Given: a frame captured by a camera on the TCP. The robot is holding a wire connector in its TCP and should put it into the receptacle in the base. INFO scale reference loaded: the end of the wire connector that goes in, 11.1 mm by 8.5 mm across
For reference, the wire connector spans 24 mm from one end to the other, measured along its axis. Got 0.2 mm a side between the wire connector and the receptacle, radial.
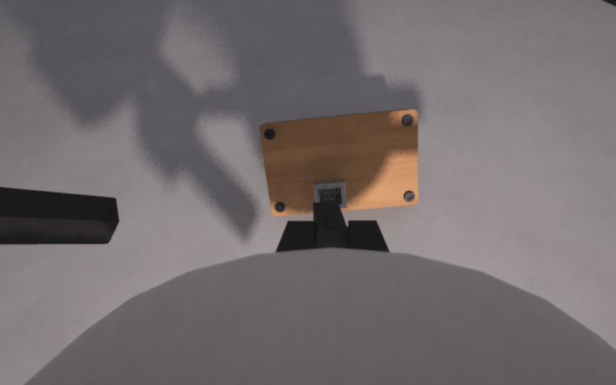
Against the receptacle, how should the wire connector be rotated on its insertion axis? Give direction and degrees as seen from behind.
Anticlockwise 4°
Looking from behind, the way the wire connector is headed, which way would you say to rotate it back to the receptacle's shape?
Counterclockwise.
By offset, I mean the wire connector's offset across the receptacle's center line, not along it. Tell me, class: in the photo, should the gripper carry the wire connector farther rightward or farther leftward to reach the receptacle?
It should carry it farther rightward.
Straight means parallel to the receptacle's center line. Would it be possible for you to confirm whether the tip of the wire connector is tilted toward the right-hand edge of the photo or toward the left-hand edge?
It is tilted toward the left-hand edge.
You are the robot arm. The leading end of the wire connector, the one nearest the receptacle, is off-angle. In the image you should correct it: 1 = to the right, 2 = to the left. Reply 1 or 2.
1
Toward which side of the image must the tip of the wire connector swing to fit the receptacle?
Right
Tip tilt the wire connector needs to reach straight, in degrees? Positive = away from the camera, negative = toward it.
+9°
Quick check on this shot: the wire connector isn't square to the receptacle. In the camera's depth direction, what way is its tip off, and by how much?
Toward the camera, 9°
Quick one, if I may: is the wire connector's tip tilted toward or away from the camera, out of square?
Toward
